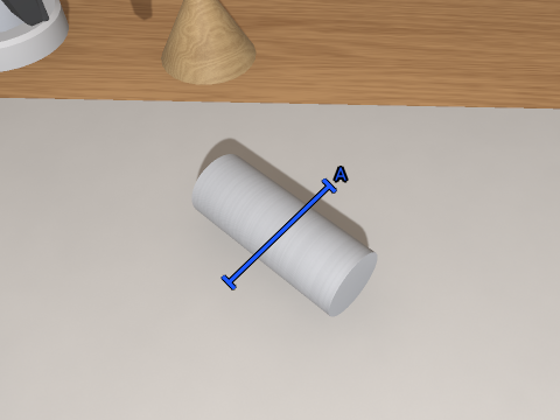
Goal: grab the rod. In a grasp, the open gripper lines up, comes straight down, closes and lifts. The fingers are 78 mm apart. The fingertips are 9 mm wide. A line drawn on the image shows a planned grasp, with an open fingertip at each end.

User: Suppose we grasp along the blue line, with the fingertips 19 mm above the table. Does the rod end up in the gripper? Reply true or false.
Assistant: true
